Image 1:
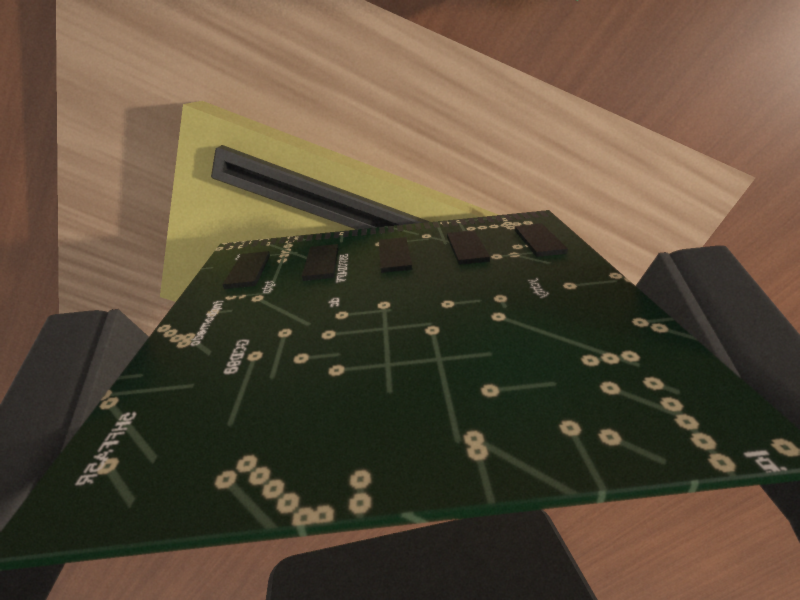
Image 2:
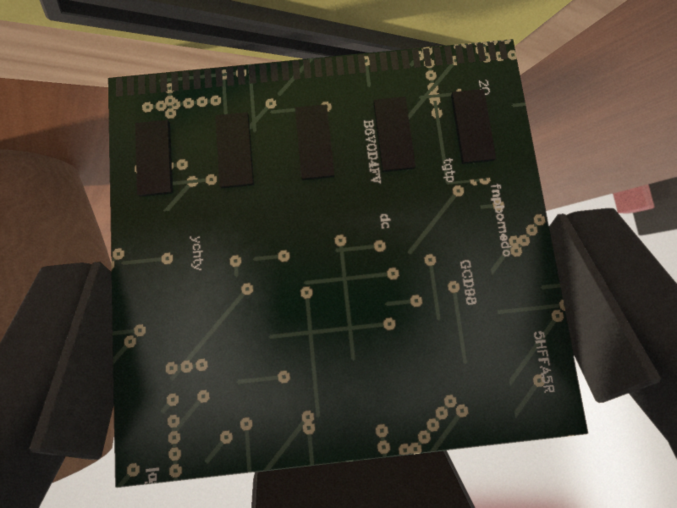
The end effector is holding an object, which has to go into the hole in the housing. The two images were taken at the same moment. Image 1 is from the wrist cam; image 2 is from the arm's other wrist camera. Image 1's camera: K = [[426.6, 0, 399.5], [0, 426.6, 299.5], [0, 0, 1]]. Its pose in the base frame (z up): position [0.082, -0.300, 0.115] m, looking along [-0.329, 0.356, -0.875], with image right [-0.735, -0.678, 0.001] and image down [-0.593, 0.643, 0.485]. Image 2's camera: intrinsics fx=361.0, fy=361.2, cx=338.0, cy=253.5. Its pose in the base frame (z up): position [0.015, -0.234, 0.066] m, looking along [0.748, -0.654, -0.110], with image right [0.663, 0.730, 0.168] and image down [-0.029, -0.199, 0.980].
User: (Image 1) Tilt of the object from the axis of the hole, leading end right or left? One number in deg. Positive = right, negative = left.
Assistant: -4

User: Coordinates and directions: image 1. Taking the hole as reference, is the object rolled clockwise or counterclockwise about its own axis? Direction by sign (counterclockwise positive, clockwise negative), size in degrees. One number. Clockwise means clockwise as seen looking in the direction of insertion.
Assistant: 25

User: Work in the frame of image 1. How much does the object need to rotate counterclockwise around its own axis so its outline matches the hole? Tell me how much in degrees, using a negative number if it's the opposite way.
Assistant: -25

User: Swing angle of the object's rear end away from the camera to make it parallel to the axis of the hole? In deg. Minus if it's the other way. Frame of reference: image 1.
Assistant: -1
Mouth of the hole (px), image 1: (386, 225)
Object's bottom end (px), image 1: (385, 229)
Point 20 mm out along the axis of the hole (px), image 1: (383, 260)
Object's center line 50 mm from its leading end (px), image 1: (401, 373)
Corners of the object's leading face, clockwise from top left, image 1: (227, 242), (541, 210), (541, 217), (229, 248)
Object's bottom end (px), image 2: (312, 60)
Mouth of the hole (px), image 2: (309, 48)
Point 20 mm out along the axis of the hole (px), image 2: (327, 150)
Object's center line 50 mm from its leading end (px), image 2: (341, 335)
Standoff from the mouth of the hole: 2.5 mm
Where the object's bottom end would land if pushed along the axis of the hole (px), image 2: (310, 47)
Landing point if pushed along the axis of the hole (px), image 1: (386, 225)
